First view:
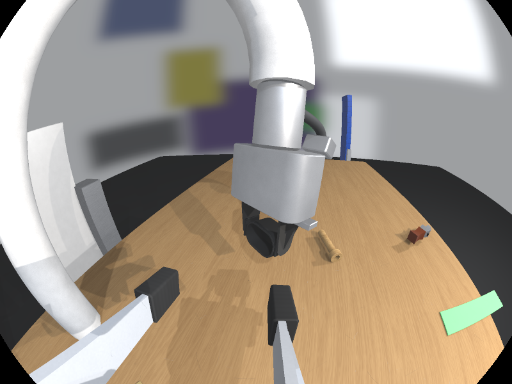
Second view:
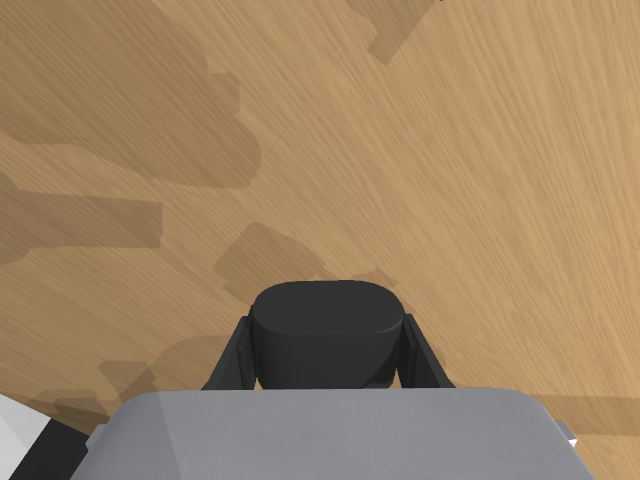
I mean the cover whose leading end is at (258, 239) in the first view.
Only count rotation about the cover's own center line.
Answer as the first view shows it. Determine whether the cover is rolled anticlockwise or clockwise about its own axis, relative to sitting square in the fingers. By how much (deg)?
clockwise, 5°
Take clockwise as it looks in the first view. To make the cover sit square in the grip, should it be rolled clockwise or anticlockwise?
anticlockwise
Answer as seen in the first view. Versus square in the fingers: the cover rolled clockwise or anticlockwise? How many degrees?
clockwise, 5°
